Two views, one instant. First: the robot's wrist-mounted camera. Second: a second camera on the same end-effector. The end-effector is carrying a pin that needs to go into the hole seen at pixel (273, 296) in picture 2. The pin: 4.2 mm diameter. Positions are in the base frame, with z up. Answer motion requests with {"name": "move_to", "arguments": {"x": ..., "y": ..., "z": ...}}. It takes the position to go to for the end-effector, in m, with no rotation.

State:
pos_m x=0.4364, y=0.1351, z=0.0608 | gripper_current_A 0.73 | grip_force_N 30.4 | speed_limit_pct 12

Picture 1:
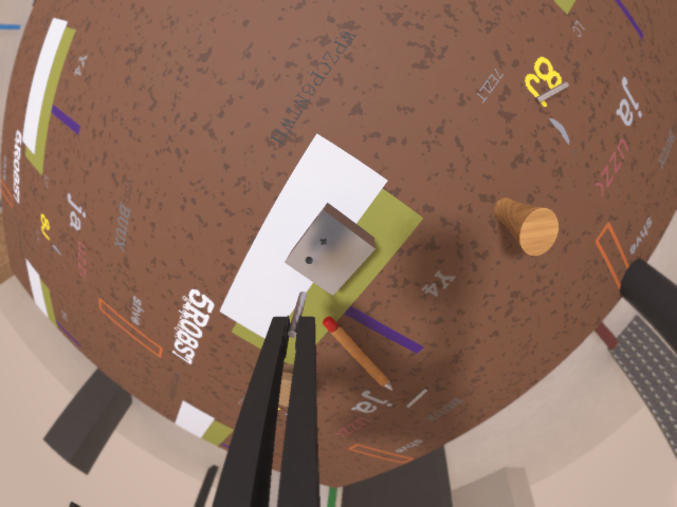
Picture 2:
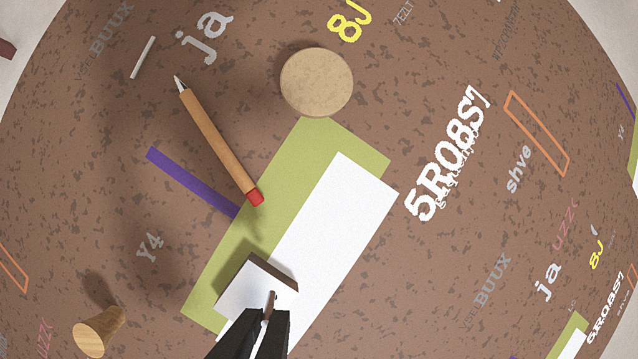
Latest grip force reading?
30.4 N
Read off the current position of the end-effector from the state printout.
x=0.4364, y=0.1351, z=0.0608
